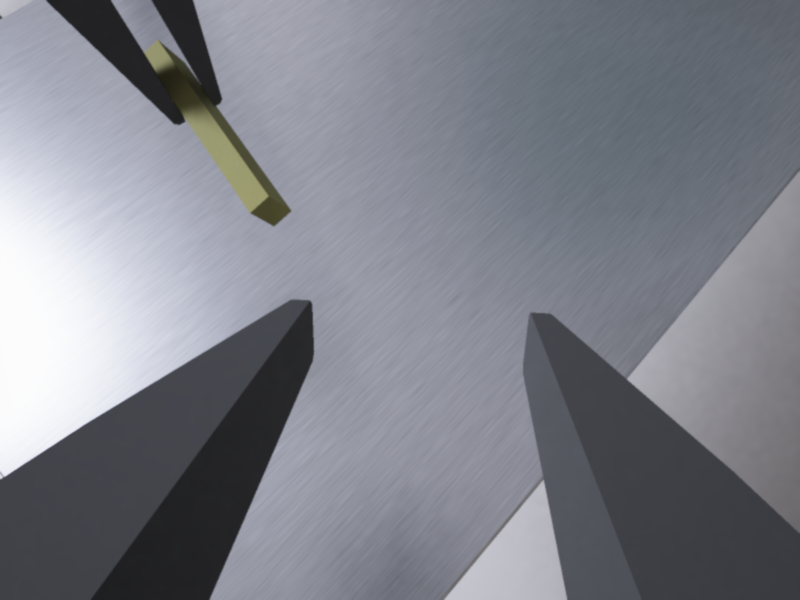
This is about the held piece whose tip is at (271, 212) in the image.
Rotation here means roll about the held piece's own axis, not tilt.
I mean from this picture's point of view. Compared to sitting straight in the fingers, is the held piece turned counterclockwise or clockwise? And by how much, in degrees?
counterclockwise, 17 degrees

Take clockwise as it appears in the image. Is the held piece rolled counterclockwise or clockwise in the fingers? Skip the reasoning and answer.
counterclockwise

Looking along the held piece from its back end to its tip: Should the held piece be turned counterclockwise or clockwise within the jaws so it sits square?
counterclockwise
